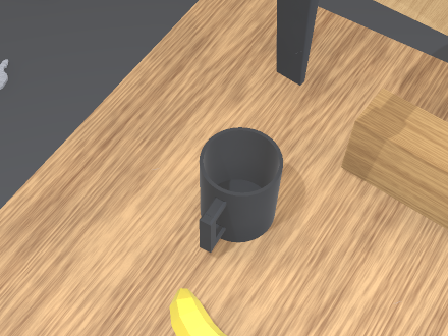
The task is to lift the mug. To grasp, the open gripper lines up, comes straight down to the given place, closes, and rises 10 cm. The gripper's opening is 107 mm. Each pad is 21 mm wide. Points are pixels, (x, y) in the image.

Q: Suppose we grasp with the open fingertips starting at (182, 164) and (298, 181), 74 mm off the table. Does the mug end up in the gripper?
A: Yes
